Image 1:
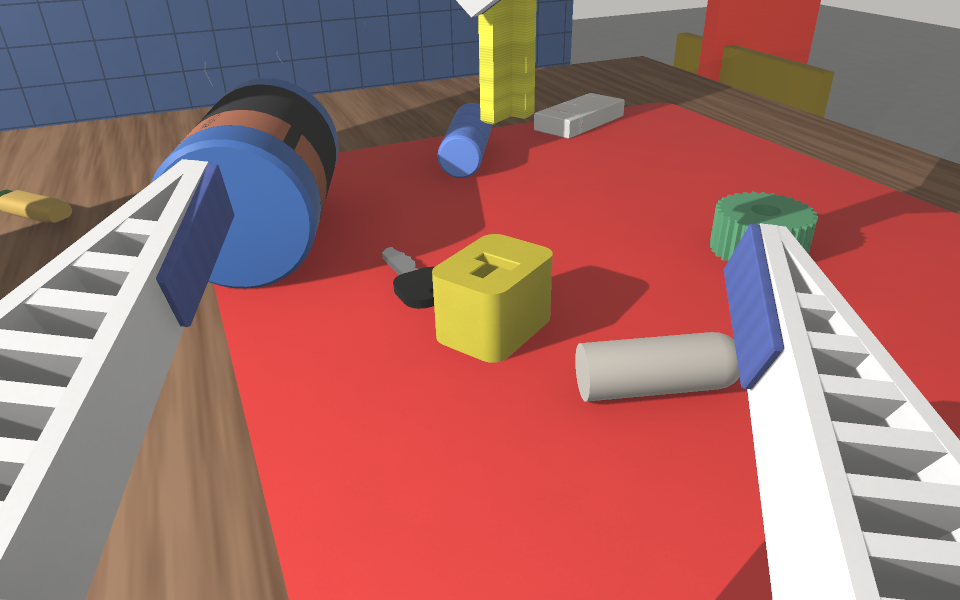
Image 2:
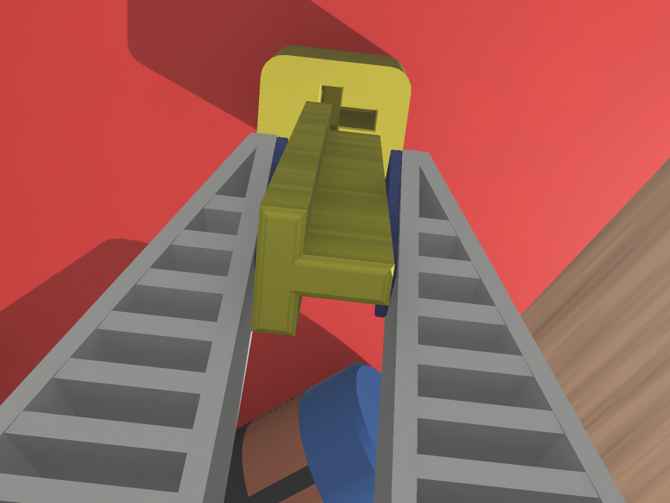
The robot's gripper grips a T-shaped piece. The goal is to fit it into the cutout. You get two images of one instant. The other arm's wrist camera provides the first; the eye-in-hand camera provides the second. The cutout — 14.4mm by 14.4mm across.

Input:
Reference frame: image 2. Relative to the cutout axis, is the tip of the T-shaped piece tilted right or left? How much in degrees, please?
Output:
0.0 degrees
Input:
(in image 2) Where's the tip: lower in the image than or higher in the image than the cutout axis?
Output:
higher
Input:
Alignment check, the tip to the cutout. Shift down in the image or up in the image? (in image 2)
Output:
down
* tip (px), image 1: (500,118)
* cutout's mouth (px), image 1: (489,266)
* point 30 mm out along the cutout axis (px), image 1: (487,180)
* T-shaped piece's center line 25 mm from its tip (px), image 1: (500,27)
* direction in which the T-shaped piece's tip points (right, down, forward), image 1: [0.02, 0.86, 0.52]
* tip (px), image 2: (340,142)
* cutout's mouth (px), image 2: (346,117)
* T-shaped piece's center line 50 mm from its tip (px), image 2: (329,233)
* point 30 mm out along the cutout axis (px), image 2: (344,143)
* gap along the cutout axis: 50.0 mm
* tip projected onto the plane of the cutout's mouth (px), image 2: (346,98)
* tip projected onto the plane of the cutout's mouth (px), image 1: (501,269)
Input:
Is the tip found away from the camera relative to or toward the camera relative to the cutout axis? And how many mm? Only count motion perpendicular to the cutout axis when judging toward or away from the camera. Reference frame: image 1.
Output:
toward, 2.1 mm
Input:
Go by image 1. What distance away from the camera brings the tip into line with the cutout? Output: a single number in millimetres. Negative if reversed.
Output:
2.1
